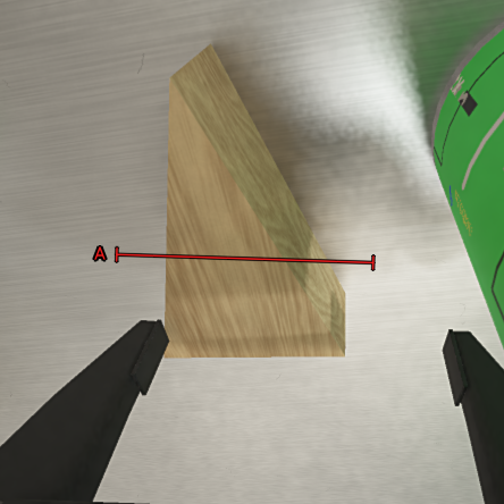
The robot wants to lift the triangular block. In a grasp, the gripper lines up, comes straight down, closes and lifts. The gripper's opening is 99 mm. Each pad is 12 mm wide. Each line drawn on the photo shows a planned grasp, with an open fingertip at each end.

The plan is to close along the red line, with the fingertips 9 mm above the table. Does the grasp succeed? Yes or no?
Yes
